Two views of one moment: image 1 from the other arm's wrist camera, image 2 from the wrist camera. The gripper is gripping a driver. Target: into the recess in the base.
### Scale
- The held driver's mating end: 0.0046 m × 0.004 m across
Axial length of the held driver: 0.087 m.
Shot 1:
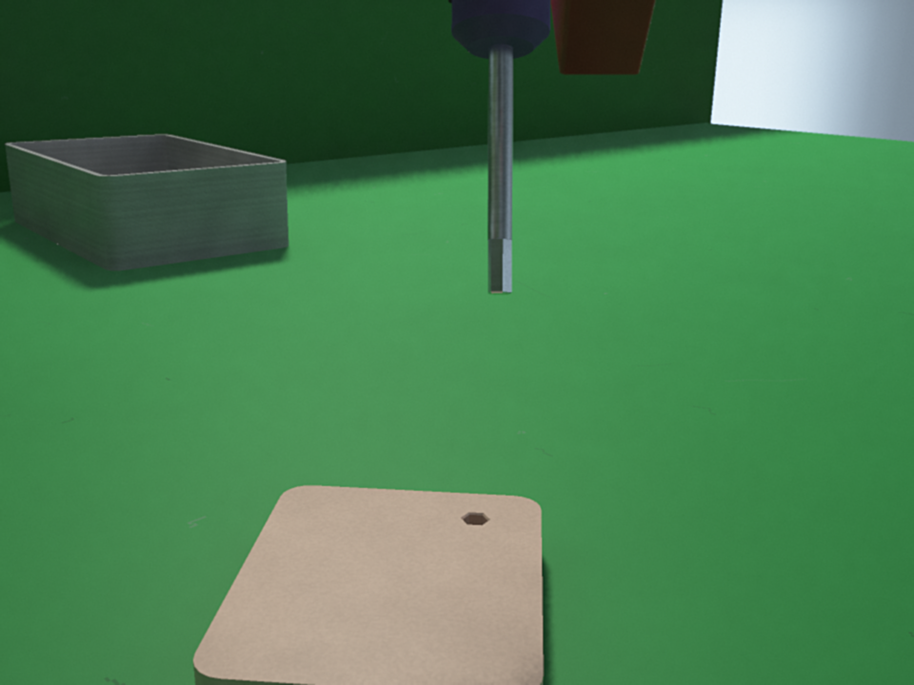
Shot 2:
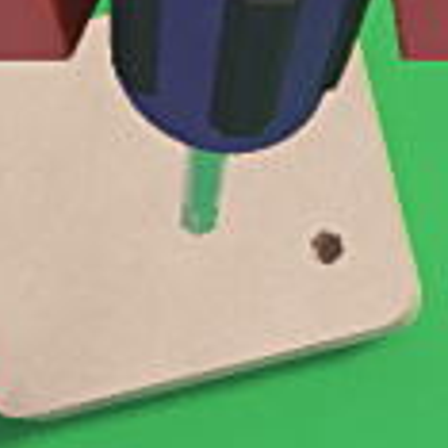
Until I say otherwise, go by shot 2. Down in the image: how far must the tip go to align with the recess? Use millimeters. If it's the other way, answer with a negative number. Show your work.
Tip at [197, 219], recess at [325, 248]
Gap along the axis ≈ 49.3 mm
Pushed straight in, it lands at [300, 279]
Its miss has a component of 30.9 px down in the image
Scale that way ≈ 6.65 px/mm
Offset = 30.9 / 6.65 = 4.6 mm
So: -4.6

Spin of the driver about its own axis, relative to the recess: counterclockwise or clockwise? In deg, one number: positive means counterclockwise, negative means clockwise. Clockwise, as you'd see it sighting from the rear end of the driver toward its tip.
-14

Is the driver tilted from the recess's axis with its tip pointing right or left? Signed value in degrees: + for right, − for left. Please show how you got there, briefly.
Tip at [197, 219]
50 mm back along its center line: [223, 48]
If it were straight, that would be at [12, 110]
The difference has a component of 196.5 px right
At about 11.68 px/mm, that's 196.5 / 11.68 = 16.8 mm
Its rear end leans asin(16.8 / 50) = 20° that way, so its tip points left
So: -20

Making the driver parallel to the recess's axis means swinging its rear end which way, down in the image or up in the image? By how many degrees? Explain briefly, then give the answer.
Tip at [197, 219]
50 mm back along its center line: [223, 48]
If it were straight, that would be at [12, 110]
The difference has a component of 72.7 px up in the image
At about 11.65 px/mm, that's 72.7 / 11.65 = 6.2 mm
Its rear end leans asin(6.2 / 50) = 7° that way, so its tip points down in the image
So: down, 7 deg

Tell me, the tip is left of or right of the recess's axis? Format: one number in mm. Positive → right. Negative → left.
-3.8

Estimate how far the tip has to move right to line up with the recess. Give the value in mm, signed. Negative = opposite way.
+3.8

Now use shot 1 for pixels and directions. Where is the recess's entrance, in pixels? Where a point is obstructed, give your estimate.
[475, 518]

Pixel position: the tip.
[499, 294]

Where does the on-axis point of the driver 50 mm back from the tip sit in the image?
[500, 29]

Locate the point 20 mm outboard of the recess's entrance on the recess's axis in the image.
[477, 429]

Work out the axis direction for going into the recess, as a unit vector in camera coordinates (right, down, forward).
[-0.02, 0.95, 0.31]

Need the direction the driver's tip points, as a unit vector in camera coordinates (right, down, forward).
[-0.01, 1.00, -0.05]

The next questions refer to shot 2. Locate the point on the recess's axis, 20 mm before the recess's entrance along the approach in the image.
[292, 224]

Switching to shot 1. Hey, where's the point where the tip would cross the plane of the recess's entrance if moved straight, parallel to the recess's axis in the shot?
[491, 531]
